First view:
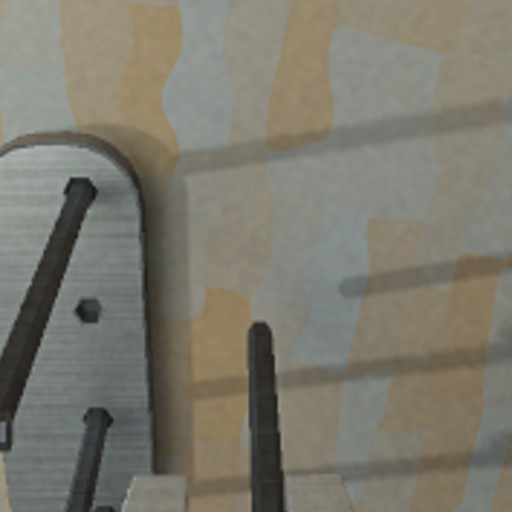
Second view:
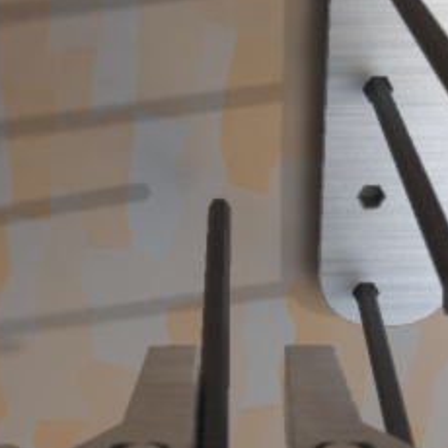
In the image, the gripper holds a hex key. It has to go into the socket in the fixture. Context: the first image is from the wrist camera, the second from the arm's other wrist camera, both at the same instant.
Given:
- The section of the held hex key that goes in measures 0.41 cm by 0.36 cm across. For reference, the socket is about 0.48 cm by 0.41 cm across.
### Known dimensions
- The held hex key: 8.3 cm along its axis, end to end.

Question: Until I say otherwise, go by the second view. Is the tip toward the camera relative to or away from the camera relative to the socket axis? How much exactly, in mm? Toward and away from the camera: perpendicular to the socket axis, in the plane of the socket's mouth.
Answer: Toward, 5 mm
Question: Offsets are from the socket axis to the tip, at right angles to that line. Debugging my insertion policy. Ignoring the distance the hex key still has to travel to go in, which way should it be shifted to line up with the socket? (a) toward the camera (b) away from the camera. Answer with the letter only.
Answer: b
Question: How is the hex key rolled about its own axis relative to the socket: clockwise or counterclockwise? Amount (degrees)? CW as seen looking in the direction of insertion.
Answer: 0°
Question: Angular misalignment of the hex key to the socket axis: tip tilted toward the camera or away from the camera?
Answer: Toward
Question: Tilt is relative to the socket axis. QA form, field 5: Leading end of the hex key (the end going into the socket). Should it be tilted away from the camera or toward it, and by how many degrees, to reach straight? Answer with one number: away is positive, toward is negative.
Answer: 2°
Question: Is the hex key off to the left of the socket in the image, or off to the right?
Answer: It's off to the left.
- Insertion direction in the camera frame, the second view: [0.01, -0.48, 0.88]
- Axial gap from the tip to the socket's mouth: 6 mm
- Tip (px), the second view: x=219, y=207
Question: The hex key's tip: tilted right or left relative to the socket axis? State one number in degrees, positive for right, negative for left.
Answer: 0
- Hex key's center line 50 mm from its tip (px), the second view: x=214, y=364
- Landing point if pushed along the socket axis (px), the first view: x=259, y=316
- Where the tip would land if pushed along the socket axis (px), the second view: x=219, y=193
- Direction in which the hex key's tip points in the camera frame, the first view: [0.02, -0.45, 0.89]
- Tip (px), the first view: x=259, y=331
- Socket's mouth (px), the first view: x=89, y=312
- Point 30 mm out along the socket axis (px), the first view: x=66, y=397
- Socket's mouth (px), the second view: x=371, y=196
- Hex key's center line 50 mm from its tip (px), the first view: x=267, y=488
